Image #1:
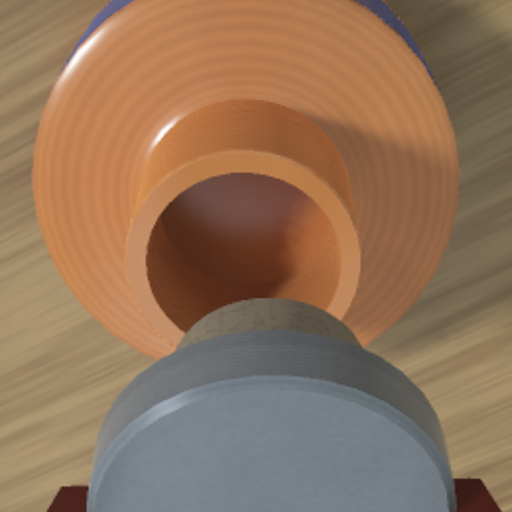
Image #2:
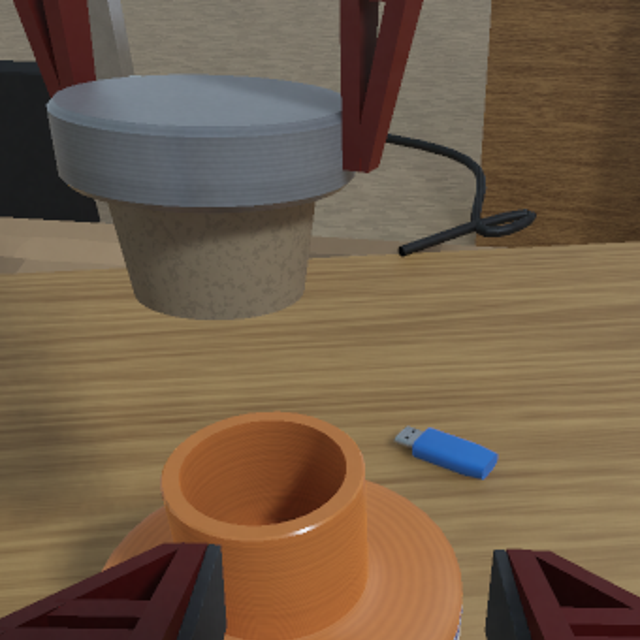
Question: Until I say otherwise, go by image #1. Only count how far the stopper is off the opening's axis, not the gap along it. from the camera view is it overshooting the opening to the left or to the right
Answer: to the right
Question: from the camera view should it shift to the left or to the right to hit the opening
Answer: to the left
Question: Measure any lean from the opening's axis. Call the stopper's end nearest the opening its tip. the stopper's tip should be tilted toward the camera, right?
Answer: no
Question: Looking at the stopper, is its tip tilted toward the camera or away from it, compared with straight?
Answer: toward
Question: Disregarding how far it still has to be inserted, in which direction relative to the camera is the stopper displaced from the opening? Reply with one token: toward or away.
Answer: away
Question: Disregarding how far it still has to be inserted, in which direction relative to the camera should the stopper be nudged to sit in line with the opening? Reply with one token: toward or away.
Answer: toward
